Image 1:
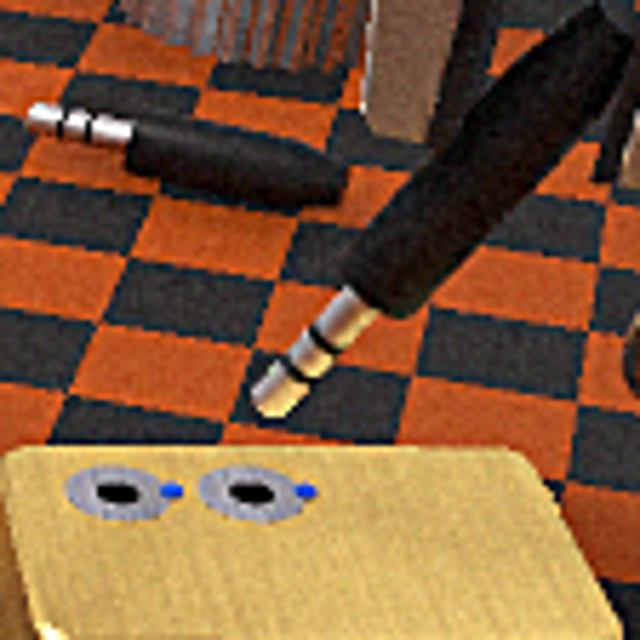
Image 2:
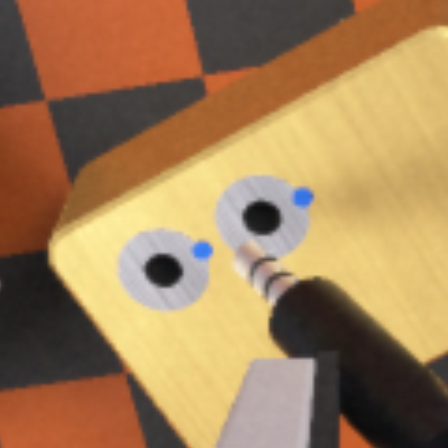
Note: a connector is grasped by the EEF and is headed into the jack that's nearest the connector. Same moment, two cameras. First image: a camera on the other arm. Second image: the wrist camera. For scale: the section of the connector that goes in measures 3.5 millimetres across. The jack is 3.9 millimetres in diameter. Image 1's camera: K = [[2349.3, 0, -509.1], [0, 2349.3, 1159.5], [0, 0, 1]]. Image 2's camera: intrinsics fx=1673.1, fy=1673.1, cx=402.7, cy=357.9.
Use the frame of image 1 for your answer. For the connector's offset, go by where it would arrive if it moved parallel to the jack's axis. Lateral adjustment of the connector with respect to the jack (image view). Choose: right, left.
Right

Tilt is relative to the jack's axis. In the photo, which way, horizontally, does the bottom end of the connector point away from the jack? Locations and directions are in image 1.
Left

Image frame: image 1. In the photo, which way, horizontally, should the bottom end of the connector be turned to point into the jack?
Right

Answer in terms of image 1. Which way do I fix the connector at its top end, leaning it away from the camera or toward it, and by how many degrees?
Away from the camera, 5°

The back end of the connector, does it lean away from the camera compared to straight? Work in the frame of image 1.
No
